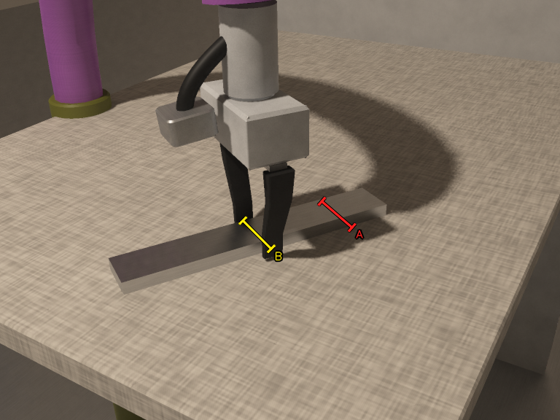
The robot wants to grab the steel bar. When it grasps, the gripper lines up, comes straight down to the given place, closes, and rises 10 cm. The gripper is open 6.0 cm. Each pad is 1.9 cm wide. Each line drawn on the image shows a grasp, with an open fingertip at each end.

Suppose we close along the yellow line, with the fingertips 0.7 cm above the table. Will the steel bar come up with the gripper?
Yes
